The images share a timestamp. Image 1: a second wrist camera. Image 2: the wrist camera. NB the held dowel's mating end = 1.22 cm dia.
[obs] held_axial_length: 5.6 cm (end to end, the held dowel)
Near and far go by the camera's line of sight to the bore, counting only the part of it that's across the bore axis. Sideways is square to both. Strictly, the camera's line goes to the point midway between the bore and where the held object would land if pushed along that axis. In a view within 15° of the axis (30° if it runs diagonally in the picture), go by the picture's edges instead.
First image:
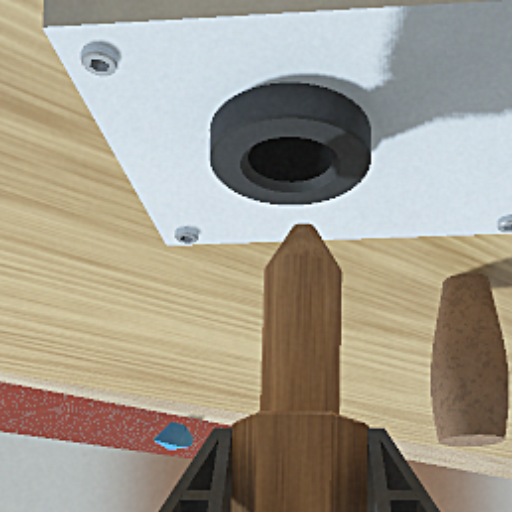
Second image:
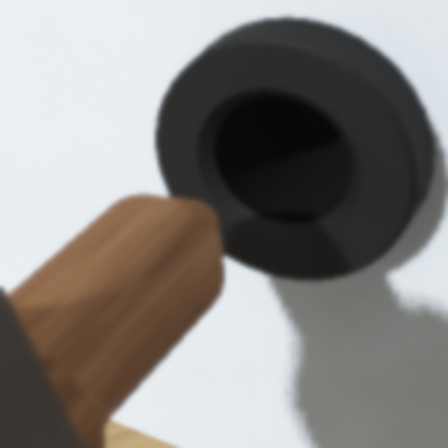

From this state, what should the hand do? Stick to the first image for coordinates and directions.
Move the held dowel 2.1 mm to the left and 3.2 mm toward the viewer. Then push it straight in.
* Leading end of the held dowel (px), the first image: (304, 227)
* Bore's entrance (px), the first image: (290, 166)
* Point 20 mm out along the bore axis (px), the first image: (290, 288)
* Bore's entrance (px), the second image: (275, 167)
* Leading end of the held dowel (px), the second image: (199, 218)
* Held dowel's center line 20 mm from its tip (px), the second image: (80, 334)
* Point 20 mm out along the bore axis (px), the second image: (177, 278)
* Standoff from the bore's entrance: 8.6 mm
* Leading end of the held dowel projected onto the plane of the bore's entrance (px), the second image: (239, 175)
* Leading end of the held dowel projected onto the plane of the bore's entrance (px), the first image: (303, 177)
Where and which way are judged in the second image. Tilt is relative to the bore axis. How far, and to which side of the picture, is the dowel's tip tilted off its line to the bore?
2° to the right
